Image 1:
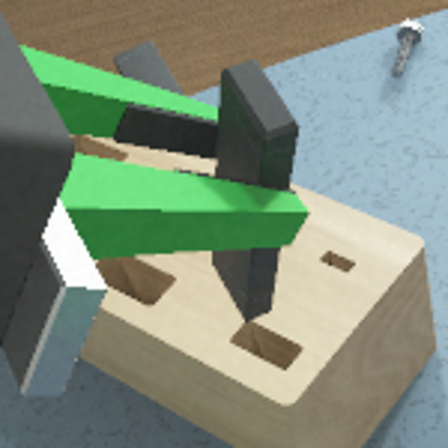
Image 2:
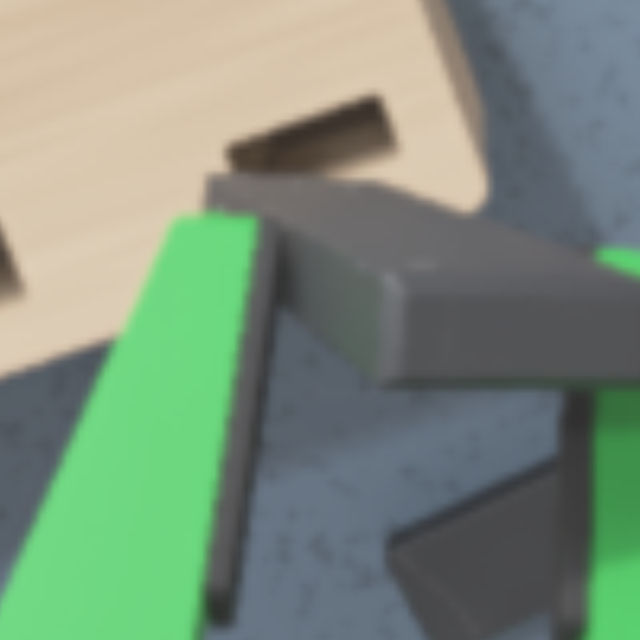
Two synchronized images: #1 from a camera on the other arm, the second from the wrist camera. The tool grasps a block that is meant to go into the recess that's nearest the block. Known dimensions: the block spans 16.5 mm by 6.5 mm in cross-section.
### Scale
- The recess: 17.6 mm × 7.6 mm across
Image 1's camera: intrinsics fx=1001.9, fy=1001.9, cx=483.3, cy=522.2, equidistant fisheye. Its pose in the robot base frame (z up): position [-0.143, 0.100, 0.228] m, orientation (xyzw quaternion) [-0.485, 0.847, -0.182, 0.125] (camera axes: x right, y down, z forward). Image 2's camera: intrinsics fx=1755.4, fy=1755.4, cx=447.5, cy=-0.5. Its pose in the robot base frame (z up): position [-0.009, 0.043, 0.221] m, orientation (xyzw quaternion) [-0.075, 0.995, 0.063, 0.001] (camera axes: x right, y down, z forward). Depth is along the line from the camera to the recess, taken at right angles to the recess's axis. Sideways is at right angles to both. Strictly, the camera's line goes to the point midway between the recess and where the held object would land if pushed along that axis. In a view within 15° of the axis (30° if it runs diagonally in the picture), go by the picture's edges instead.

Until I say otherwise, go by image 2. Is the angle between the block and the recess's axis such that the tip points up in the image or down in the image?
Down

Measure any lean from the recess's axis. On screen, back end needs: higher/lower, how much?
Lower, 7°

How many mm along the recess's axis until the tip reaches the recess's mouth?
21.5 mm

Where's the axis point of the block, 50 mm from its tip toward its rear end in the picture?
(450, 295)

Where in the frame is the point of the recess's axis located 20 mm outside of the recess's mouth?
(293, 198)

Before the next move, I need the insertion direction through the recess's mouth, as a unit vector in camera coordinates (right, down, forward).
[0.01, -0.12, 0.99]

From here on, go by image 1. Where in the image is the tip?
(241, 288)

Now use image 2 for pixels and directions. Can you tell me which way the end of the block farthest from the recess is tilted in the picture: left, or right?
Right

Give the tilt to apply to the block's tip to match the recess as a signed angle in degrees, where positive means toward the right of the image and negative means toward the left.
+17°

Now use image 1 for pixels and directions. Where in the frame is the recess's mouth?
(266, 344)

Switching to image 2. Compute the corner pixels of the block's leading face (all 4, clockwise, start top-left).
(210, 179), (373, 186), (369, 241), (206, 236)

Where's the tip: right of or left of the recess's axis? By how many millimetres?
Left, 0.1 mm

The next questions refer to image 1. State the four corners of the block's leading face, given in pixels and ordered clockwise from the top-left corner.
(215, 266), (236, 257), (268, 311), (246, 321)

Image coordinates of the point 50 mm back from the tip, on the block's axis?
(254, 149)

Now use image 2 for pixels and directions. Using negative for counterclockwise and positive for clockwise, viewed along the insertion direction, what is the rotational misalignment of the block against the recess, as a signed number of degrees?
+25°

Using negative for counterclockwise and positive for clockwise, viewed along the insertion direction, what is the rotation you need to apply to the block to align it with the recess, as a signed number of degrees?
-25°

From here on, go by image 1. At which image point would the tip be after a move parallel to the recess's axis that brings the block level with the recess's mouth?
(263, 346)

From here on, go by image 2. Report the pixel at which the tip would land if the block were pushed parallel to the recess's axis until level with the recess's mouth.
(311, 159)

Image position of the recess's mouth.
(312, 152)

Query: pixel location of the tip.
(291, 211)

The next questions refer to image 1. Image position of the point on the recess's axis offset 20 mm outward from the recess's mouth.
(246, 291)

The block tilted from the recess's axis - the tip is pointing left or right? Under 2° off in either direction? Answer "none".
Left

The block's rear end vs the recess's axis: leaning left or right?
Right
